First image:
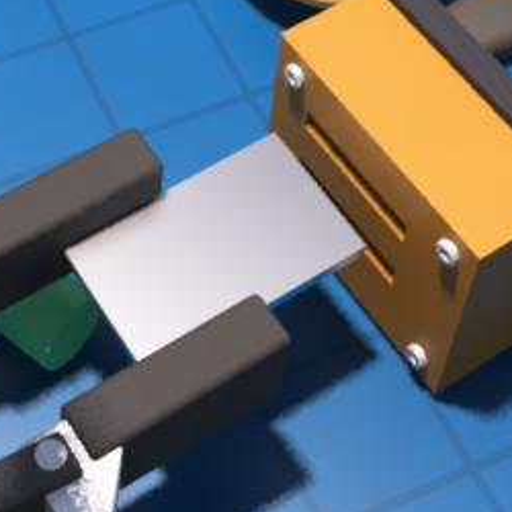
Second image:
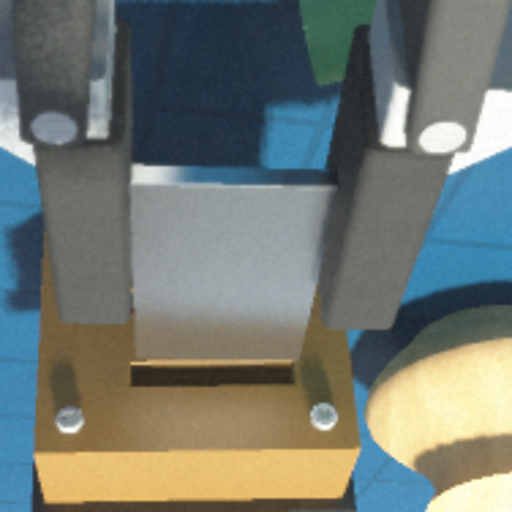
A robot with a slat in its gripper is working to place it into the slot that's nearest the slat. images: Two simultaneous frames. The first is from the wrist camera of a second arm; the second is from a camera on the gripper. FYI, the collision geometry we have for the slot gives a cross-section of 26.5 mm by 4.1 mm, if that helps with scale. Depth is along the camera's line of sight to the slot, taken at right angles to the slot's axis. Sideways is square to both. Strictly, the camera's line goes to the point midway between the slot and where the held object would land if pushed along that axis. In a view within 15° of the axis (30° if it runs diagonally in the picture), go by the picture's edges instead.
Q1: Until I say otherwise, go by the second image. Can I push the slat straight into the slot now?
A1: No. Roll the slat 2° anticlockwise, as seen from its back end. Then push it straight in.
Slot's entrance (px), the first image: (354, 174)
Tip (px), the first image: (319, 191)
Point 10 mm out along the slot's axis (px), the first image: (306, 201)
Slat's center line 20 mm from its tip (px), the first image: (221, 247)
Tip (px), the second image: (217, 351)
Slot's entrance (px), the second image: (212, 373)
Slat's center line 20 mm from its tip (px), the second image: (224, 280)
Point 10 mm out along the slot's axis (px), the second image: (215, 342)
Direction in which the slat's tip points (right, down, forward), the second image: [-0.02, 0.50, 0.87]
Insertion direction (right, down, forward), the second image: [-0.02, 0.50, 0.87]
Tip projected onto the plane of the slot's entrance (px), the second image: (215, 373)
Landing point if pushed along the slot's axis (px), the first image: (352, 172)
